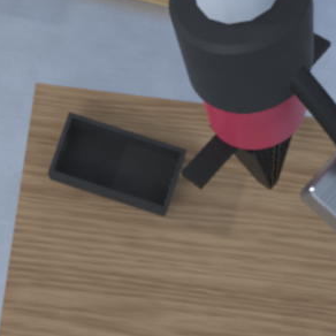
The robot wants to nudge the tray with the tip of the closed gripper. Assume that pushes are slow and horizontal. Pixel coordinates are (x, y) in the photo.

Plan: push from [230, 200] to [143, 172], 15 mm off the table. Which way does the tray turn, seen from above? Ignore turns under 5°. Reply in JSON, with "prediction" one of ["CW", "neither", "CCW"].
{"prediction": "neither"}
